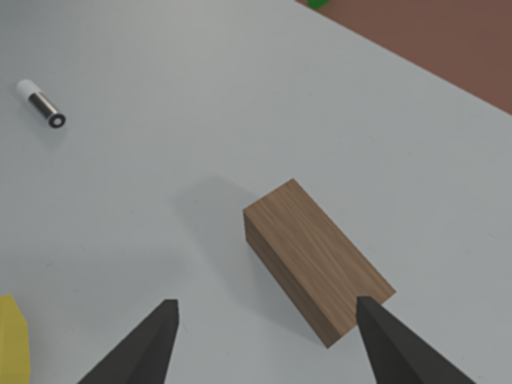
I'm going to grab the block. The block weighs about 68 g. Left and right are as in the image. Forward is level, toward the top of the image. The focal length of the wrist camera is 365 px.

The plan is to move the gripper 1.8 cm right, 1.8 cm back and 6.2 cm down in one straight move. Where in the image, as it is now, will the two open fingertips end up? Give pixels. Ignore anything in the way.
[235, 374] and [370, 372]

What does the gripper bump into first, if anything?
Nothing

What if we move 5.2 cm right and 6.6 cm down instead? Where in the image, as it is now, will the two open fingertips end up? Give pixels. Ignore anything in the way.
[299, 336] and [425, 335]

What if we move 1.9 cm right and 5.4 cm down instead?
[236, 333] and [369, 331]

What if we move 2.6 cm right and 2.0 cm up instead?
[243, 296] and [447, 293]

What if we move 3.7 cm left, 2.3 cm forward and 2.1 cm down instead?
[114, 268] and [260, 266]
